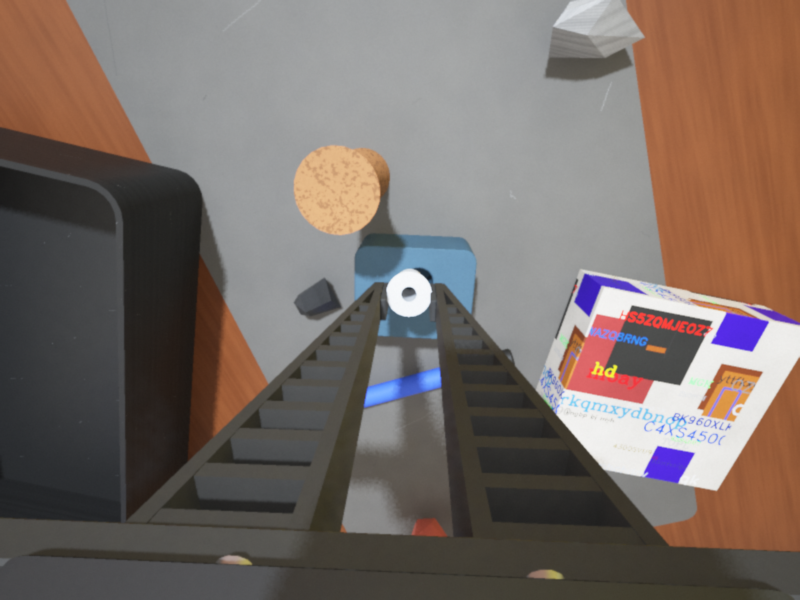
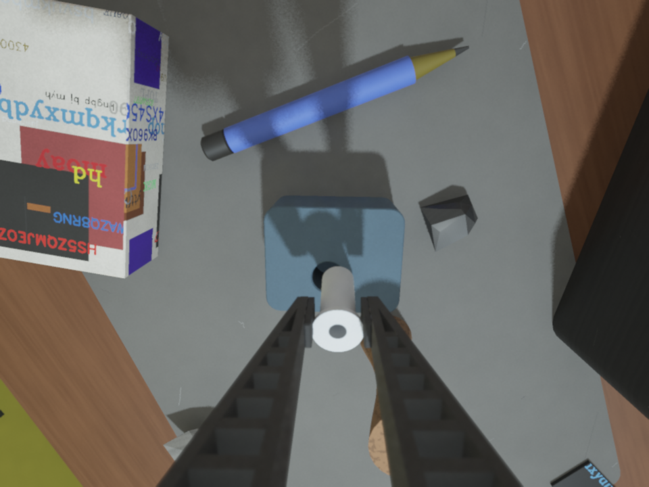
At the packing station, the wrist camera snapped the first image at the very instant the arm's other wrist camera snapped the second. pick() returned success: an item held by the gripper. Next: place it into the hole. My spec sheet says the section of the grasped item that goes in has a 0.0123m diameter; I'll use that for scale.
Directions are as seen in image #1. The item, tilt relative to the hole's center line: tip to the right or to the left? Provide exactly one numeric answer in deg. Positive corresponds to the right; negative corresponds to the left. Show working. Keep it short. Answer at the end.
Tip at [409, 282]
30 mm back along its center line: [408, 293]
If it were straight, that would be at [408, 308]
The difference has a component of 0.4 px to the right
At about 2.69 px/mm, that's 0.4 / 2.69 = 0.1 mm
Its tail end leans asin(0.1 / 30) = 0° that way
Answer: 0
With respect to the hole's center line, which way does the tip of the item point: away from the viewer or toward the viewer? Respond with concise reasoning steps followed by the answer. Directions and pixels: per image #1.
If it were straight, the item would be seen about 18° from end-on
It's seen about 8° from end-on
Its tail end leans 18 - 8 = 10° toward the viewer, so its tip points away from the viewer
Answer: away
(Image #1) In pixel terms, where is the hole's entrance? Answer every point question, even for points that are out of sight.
[418, 281]
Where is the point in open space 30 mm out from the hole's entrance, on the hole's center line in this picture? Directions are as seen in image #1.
[418, 306]
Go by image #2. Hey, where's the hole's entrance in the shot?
[327, 277]
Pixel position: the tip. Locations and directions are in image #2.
[337, 280]
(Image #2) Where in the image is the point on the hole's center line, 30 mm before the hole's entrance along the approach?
[325, 310]
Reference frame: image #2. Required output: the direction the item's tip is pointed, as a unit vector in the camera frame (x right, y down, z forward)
[0.03, -0.44, 0.90]
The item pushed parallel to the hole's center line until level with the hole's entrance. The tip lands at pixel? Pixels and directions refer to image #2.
[337, 277]
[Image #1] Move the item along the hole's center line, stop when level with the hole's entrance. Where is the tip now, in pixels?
[409, 281]
